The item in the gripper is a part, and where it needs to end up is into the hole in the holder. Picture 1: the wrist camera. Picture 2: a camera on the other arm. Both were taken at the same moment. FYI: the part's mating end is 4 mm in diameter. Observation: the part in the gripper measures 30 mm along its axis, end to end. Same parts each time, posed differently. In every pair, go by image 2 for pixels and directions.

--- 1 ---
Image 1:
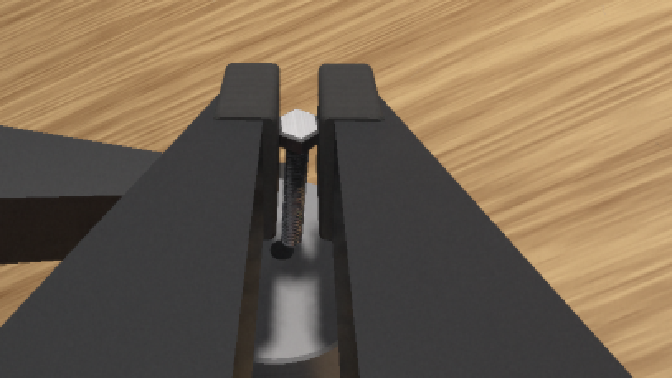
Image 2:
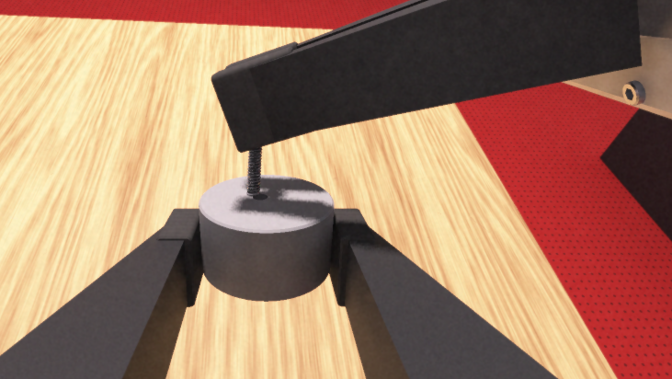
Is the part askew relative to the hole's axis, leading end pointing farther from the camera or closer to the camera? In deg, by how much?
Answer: Closer, 1°

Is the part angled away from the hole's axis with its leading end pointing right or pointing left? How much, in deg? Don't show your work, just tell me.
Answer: Left, 3°

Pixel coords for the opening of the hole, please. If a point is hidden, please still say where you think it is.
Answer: (260, 196)

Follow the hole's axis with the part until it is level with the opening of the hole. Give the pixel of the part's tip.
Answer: (253, 194)

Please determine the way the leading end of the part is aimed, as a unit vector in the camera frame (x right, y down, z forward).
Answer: [-0.06, 0.94, 0.32]

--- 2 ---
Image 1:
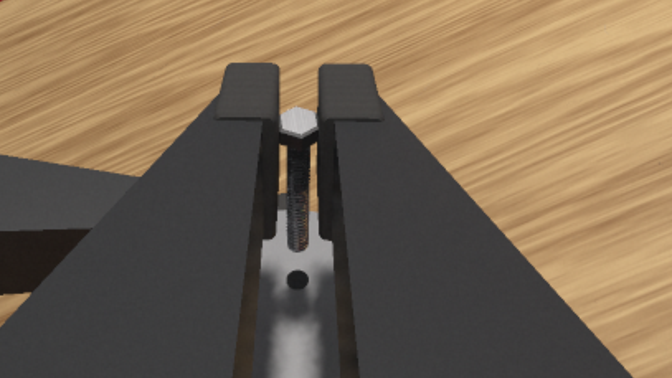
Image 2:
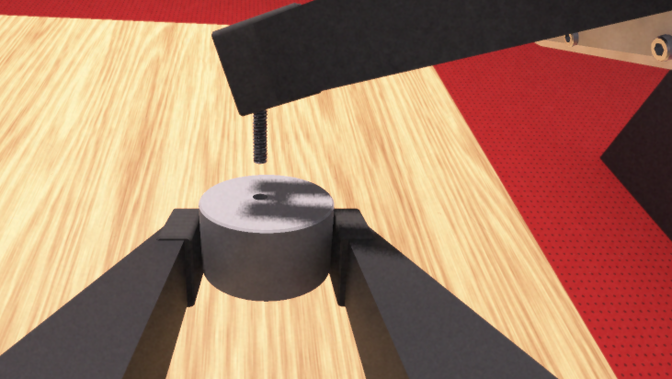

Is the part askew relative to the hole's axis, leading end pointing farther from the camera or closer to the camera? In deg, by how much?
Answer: 0°

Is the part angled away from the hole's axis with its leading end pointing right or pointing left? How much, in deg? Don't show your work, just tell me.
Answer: 0°

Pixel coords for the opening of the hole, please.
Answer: (260, 196)

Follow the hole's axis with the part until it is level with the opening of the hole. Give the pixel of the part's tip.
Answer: (260, 196)

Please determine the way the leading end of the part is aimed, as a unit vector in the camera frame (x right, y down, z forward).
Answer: [-0.01, 0.94, 0.35]
